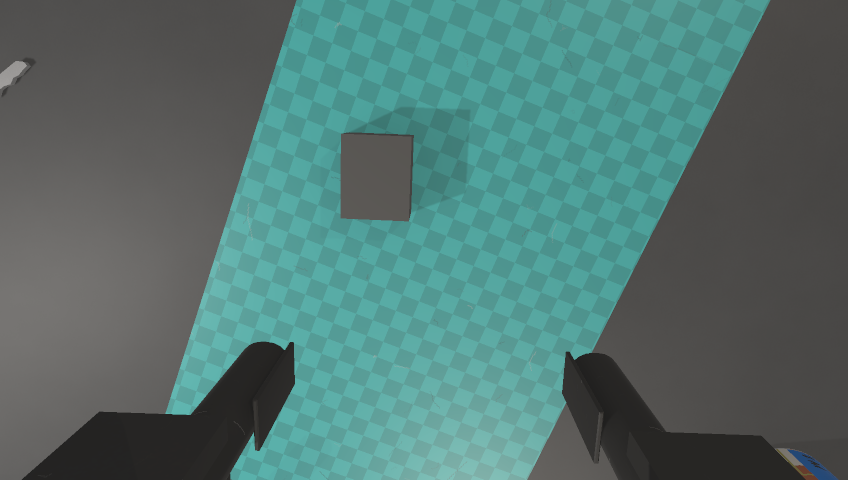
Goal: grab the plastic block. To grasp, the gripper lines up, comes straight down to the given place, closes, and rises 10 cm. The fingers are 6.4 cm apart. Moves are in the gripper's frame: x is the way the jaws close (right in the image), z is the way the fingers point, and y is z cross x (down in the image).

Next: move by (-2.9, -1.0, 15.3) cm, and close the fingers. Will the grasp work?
Yes

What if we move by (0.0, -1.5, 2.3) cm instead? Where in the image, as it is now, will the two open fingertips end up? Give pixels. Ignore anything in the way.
(314, 276) and (548, 284)

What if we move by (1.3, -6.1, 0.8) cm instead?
(353, 102) and (637, 109)

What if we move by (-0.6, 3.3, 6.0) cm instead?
(321, 373) and (499, 379)

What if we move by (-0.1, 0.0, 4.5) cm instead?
(326, 300) and (526, 306)
